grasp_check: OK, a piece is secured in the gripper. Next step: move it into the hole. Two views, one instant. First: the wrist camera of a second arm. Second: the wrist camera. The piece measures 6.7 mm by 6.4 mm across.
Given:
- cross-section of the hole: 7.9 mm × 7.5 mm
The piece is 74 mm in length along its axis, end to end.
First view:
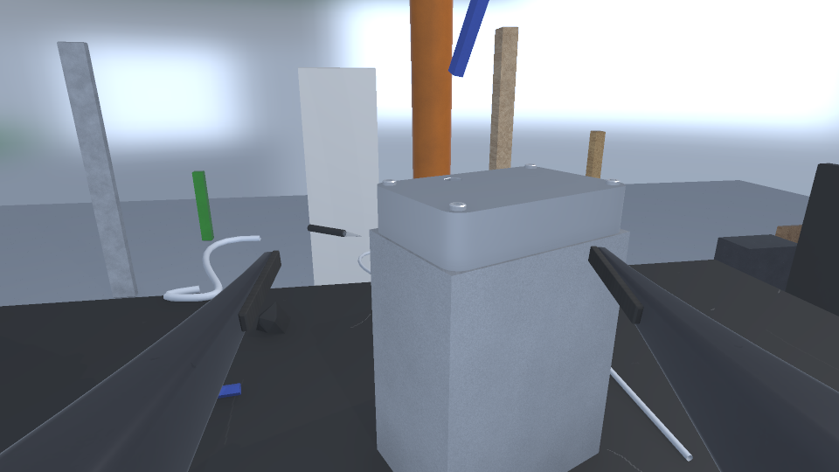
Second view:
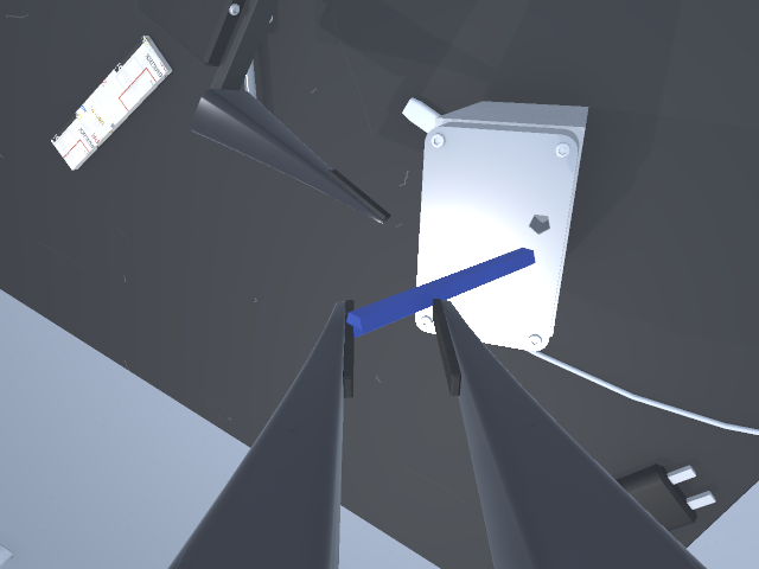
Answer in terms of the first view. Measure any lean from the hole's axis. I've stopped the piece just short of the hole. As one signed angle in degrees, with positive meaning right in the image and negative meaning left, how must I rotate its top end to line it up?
-17.0°
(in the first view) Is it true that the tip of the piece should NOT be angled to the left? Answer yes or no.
yes
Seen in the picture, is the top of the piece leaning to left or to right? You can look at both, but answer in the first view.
right
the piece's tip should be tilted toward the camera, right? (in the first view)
yes
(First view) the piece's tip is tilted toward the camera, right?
no
